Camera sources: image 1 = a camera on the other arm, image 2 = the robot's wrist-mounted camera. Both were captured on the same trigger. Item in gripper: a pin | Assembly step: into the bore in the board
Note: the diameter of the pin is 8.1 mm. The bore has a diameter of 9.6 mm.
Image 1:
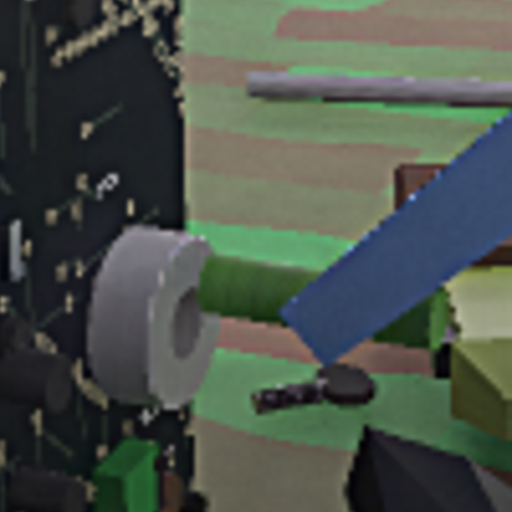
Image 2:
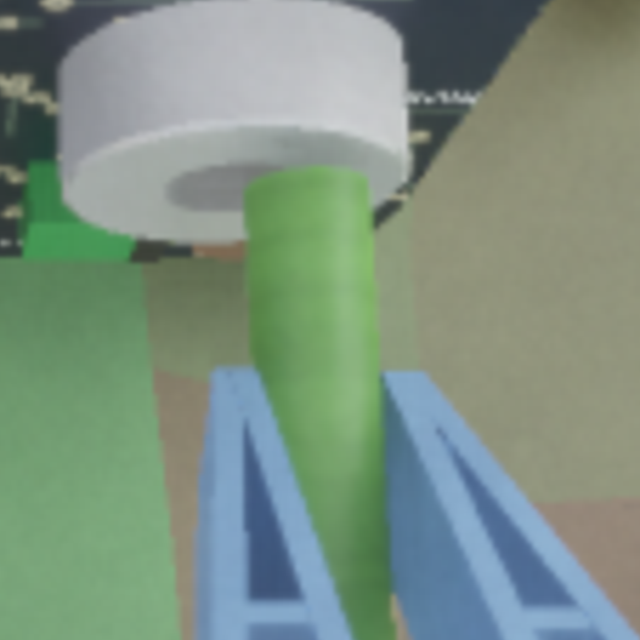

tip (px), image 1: (210, 283)
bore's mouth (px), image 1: (187, 323)
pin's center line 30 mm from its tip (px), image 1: (427, 318)
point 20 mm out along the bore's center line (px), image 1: (330, 348)
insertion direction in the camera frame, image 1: [-0.96, -0.09, 0.25]
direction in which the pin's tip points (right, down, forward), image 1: [-0.96, -0.09, 0.25]
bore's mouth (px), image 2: (233, 188)
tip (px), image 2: (305, 188)
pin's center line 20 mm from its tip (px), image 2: (321, 488)
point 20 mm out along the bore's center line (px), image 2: (245, 478)
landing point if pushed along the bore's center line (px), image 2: (304, 164)
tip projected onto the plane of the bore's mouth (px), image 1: (198, 281)
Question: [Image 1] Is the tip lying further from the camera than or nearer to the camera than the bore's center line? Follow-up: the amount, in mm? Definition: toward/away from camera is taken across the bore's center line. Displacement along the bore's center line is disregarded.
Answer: further, 1.6 mm
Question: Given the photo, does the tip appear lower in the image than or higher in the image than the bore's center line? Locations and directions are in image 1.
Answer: higher
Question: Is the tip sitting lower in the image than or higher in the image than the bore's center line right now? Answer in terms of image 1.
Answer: higher
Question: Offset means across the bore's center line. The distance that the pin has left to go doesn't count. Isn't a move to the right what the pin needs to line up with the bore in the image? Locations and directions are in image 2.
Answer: No
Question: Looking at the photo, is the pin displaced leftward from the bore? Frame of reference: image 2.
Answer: No
